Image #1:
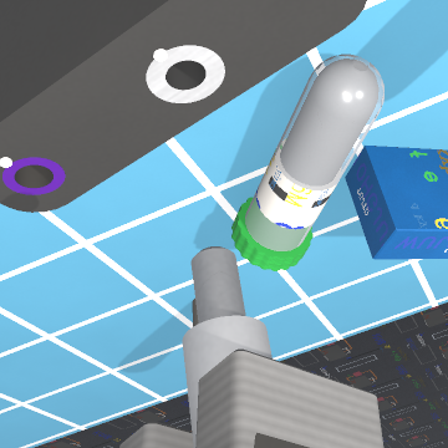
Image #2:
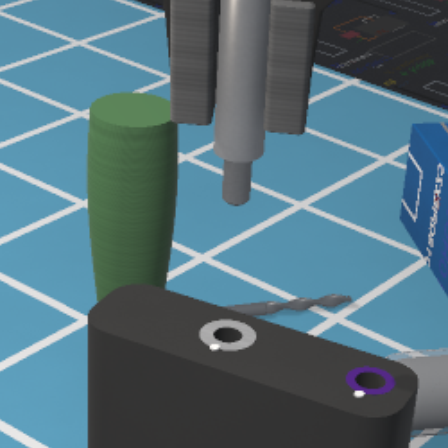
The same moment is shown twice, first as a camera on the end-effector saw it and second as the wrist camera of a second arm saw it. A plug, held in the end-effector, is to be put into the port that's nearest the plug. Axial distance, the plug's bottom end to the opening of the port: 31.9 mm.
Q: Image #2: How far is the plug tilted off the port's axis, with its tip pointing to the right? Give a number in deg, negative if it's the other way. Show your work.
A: Tip at [235, 200]
30 mm back along its center line: [244, 57]
If it were straight, that would be at [244, 55]
The difference has a component of 0.3 px to the left
At about 5.46 px/mm, that's 0.3 / 5.46 = 0.1 mm
Its tail end leans asin(0.1 / 30) = 0° that way
Final answer: 0
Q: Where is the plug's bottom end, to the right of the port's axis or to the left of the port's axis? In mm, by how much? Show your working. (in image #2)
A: Tip at [235, 200], port at [227, 335]
Gap along the axis ≈ 31.9 mm
Pushed straight in, it lands at [227, 338]
Its miss has a component of 0.5 px to the left
Scale that way ≈ 4.84 px/mm
Offset = 0.5 / 4.84 = 0.1 mm
Final answer: Left, 0.1 mm
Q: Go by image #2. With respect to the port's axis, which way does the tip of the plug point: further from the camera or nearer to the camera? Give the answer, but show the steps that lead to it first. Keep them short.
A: If it were straight, the plug would be seen about 63° from end-on
It's seen about 61° from end-on
Its tail end leans 63 - 61 = 2° nearer to the camera, so its tip points further from the camera
Final answer: Further
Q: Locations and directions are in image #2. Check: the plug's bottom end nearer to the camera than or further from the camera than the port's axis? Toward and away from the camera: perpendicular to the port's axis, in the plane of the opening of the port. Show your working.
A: Image #2: tip at [235, 200], port at [227, 335]
Image #1: tip at [212, 255], port at [185, 75]
Let g be the gap along the axis, d the offset away from image #2's camera, and s the offset to the right in image #2
s ≈ -0.1 mm
In image #2 it looks 26.2 mm out along the axis: 0.85 g + 0.53 d = 26.2
In image #1 it looks -1.1 mm across the axis (right is positive): 0.83 d - 0.56 s = -1.1
Solving: g = 31.7 mm, d = -1.4 mm
Final answer: Nearer
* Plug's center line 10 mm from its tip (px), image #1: [223, 328]
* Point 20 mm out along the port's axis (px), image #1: [206, 181]
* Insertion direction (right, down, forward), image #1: [-0.19, -0.79, 0.58]
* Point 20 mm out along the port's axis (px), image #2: [233, 250]
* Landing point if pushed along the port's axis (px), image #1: [177, 72]
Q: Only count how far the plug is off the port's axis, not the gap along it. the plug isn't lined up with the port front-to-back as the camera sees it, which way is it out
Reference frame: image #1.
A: forward, toward the camera
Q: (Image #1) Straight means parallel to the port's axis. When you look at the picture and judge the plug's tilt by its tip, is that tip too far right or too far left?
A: The tip is too far right.
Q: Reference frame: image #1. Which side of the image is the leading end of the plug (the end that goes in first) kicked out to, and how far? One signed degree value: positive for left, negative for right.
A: -2°
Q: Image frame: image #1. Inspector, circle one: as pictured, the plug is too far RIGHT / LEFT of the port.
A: Left
